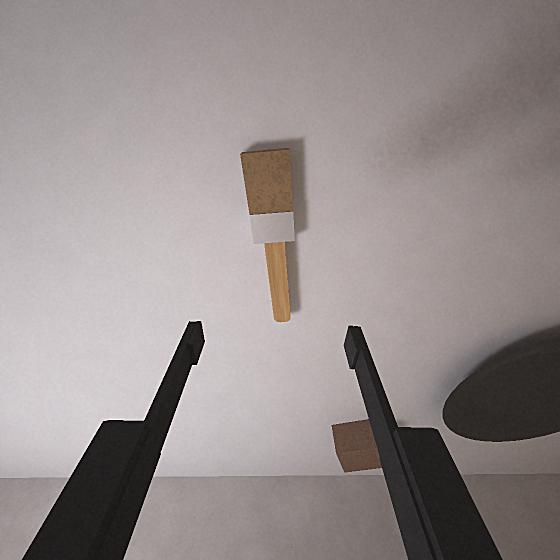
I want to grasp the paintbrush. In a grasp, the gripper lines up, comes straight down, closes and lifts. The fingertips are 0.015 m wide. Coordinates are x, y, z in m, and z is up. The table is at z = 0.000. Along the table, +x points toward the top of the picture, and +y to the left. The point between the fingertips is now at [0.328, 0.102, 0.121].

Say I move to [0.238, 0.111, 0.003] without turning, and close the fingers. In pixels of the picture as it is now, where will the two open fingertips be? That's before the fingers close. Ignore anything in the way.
[237, 314] and [303, 316]

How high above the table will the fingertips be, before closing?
0.003 m

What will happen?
It's held firmly, and lifts cleanly.
